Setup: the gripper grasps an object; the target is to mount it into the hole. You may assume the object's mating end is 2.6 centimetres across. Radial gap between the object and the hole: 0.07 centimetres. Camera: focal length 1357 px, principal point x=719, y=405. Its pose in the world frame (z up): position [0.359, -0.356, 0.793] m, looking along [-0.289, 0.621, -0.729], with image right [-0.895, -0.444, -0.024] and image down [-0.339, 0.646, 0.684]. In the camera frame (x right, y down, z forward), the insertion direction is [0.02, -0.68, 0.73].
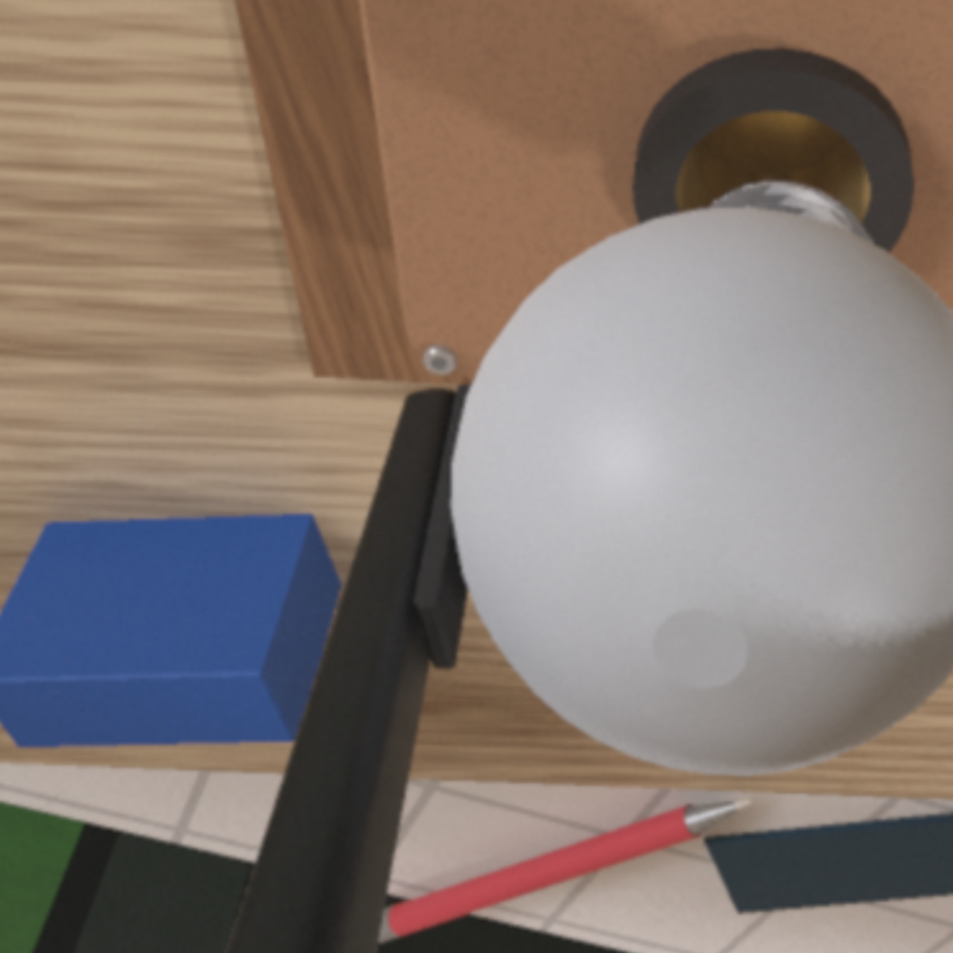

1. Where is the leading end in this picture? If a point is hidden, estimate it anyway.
x=778, y=275
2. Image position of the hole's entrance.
x=772, y=195
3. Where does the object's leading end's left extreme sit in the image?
x=686, y=274
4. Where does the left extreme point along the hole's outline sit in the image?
x=676, y=197
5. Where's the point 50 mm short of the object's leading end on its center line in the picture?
x=740, y=455
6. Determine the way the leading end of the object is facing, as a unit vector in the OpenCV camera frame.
[0.11, -0.42, 0.90]
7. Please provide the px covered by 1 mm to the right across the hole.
7.1
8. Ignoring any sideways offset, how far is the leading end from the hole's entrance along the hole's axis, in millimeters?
24 mm
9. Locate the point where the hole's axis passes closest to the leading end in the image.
x=773, y=302
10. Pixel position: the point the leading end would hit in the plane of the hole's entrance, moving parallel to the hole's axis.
x=777, y=169
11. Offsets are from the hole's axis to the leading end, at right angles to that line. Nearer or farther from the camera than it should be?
nearer
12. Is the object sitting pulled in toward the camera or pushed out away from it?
Pulled in toward the camera, 4 mm.
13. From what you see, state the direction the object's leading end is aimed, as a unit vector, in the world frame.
[-0.21, 0.23, -0.95]
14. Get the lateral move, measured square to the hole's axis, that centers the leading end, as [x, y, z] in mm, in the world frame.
[-1.5, 4.2, 0.0]
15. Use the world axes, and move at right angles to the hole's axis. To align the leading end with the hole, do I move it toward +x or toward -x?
-x
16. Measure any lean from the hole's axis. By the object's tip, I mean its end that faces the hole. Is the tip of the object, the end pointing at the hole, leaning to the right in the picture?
Yes
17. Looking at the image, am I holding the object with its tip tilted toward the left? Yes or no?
No
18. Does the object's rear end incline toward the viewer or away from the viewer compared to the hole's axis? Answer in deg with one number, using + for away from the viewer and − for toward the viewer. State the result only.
-18.0
